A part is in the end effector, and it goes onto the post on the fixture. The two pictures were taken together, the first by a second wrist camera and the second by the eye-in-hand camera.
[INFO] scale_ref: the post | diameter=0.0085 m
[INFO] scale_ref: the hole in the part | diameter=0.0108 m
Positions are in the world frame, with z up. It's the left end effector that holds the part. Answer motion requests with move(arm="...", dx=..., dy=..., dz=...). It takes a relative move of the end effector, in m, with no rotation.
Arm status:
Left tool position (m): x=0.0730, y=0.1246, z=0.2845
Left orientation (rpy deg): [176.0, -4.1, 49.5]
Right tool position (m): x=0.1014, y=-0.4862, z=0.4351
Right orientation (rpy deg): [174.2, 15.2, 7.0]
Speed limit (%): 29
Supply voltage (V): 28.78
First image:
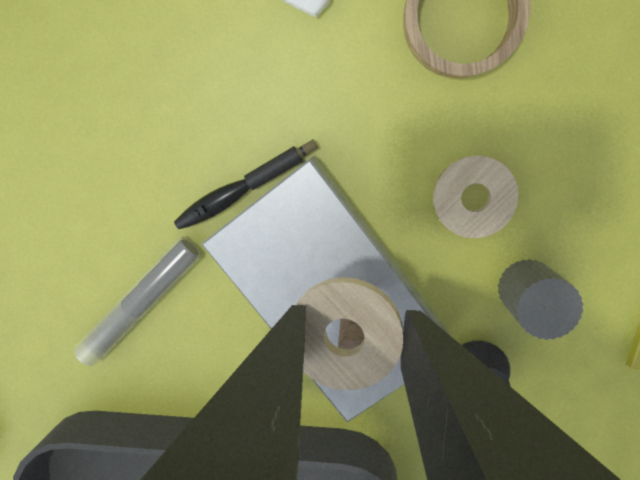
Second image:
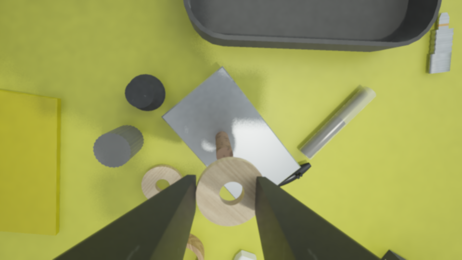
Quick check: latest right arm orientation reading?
[174.2, 15.2, 7.0]
